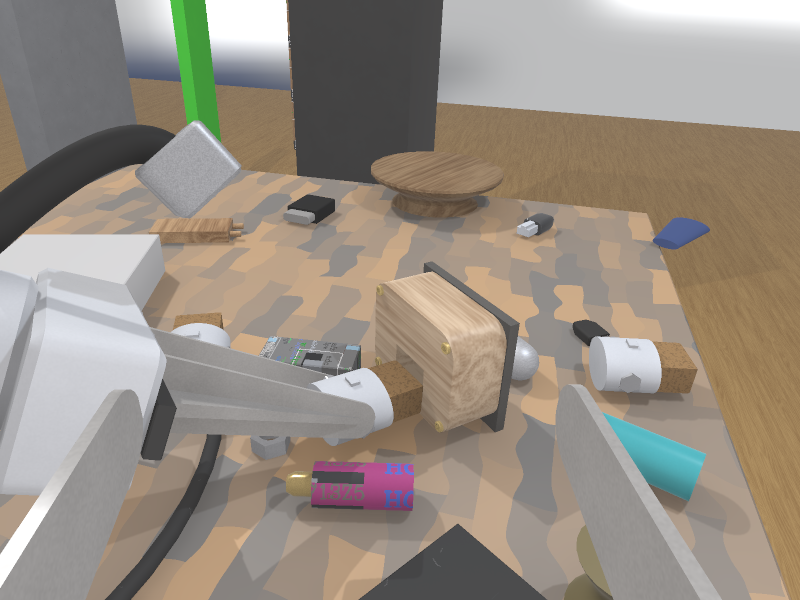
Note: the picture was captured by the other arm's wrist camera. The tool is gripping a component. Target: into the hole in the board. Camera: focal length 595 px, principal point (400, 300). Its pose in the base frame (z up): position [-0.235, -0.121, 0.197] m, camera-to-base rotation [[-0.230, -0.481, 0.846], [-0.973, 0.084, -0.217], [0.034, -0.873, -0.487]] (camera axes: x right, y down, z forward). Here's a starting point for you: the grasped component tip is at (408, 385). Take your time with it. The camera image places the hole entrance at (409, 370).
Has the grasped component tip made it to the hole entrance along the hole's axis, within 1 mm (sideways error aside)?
Yes
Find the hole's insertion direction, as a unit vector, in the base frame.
[0.29, -0.96, 0.00]
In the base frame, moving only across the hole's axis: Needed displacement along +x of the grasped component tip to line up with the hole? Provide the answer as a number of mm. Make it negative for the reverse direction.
2
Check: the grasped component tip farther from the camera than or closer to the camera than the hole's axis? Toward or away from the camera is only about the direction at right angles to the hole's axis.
Farther
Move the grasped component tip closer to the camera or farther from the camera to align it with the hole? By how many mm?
Closer, 4 mm
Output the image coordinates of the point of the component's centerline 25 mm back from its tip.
(364, 400)
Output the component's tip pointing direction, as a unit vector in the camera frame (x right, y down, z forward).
[0.85, -0.21, 0.49]
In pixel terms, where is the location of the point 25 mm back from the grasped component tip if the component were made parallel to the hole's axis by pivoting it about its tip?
(363, 400)
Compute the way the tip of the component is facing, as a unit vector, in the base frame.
[0.32, -0.95, -0.03]
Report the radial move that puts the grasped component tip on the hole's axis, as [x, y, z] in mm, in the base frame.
[1.9, 0.6, 7.6]
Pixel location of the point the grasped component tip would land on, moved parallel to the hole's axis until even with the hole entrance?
(410, 384)
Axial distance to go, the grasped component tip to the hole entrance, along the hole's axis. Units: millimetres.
1 mm
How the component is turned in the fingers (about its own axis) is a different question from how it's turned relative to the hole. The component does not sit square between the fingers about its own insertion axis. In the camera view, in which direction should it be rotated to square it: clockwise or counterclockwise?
Counterclockwise
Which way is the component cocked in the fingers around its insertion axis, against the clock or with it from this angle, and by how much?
With the clock, 14°
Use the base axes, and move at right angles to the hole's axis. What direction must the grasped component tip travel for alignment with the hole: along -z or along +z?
+z
